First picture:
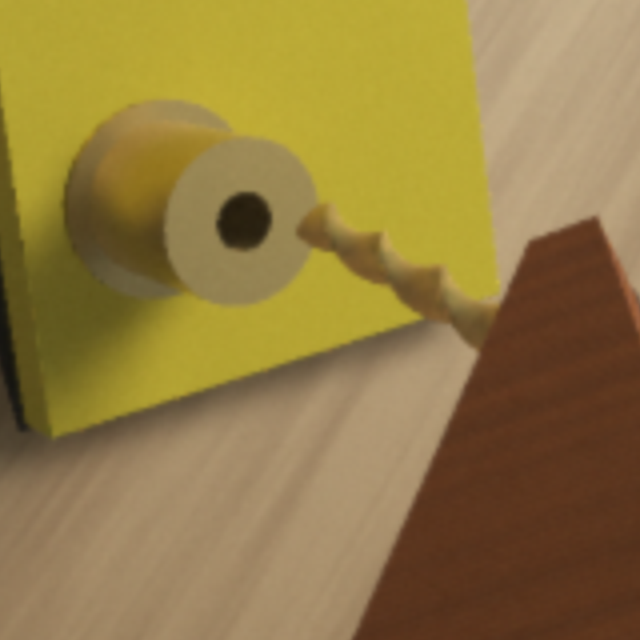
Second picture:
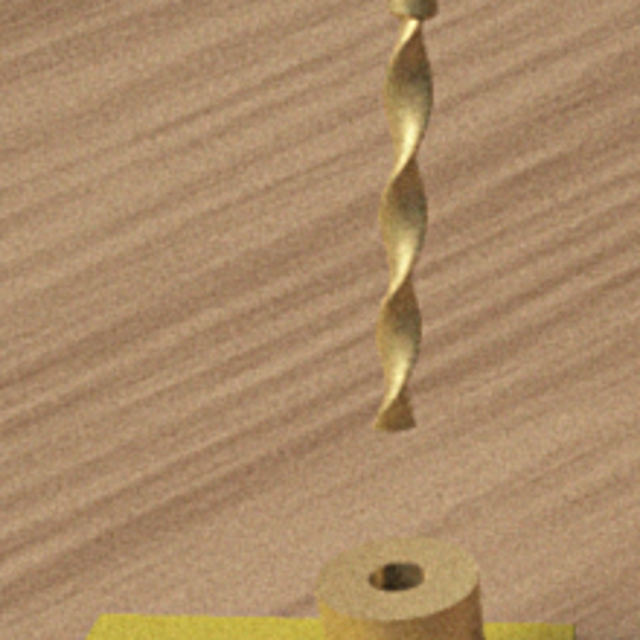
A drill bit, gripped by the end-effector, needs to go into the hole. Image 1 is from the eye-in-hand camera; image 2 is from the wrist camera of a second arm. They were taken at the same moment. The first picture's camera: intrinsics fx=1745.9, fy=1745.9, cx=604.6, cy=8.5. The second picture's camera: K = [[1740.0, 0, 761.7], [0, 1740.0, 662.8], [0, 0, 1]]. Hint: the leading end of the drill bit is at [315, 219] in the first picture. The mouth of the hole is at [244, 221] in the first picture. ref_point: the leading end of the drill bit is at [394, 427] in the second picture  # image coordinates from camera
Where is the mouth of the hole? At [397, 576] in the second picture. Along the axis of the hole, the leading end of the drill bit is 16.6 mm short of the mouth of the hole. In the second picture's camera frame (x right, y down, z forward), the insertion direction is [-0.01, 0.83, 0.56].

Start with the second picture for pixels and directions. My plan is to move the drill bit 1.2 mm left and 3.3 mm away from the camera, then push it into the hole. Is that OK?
No. Swing the drill bit's rear end 8° left and 2° toward the camera, pivoting on its leading end. Then make that move, and guide it straight in.
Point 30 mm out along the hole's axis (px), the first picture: [434, 275]
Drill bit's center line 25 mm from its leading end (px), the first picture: [461, 307]
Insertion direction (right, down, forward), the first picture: [-0.63, -0.04, 0.78]
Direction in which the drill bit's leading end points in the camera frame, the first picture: [-0.53, -0.13, 0.84]
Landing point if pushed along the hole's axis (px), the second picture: [413, 594]
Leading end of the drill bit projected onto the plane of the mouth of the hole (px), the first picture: [219, 194]
